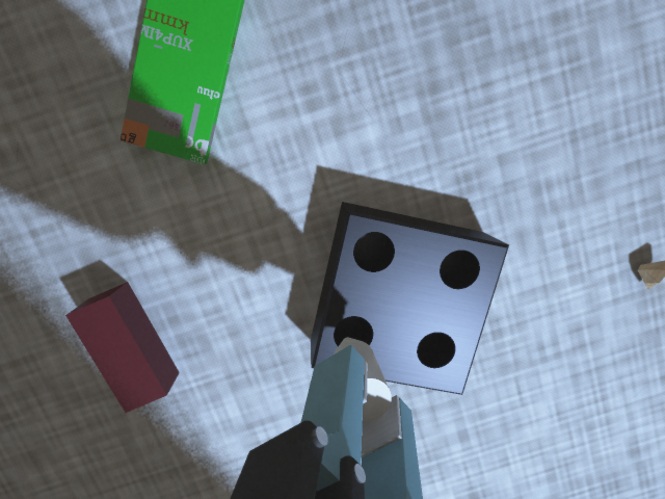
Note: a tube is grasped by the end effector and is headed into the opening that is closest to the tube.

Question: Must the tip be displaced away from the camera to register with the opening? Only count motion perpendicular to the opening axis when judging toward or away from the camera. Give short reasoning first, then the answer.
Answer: Tip at [347, 341], opening at [353, 334]
Gap along the axis ≈ 9.6 mm
Pushed straight in, it lands at [345, 333]
Its miss has a component of 3.5 px towards the camera
Scale that way ≈ 1.97 px/mm
Offset = 3.5 / 1.97 = 1.8 mm
So: yes
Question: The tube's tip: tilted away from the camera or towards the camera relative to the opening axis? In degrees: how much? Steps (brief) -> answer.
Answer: Tip at [347, 341]
30 mm back along its center line: [359, 377]
If it were straight, that would be at [354, 375]
The difference has a component of 3.5 px away from the camera
At about 2.35 px/mm, that's 3.5 / 2.35 = 1.5 mm
Its tail end leans asin(1.5 / 30) = 3° that way, so its tip points towards the camera
So: 3° towards
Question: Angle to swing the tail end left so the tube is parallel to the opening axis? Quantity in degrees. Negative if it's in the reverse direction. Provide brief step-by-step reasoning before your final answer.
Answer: Tip at [347, 341]
30 mm back along its center line: [359, 377]
If it were straight, that would be at [354, 375]
The difference has a component of 4.4 px right
At about 2.59 px/mm, that's 4.4 / 2.59 = 1.7 mm
Its tail end leans asin(1.7 / 30) = 3° that way, so its tip points left
So: +3
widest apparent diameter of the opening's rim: 40 px
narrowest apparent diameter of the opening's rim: 37 px
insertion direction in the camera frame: [-0.05, -0.22, 0.97]
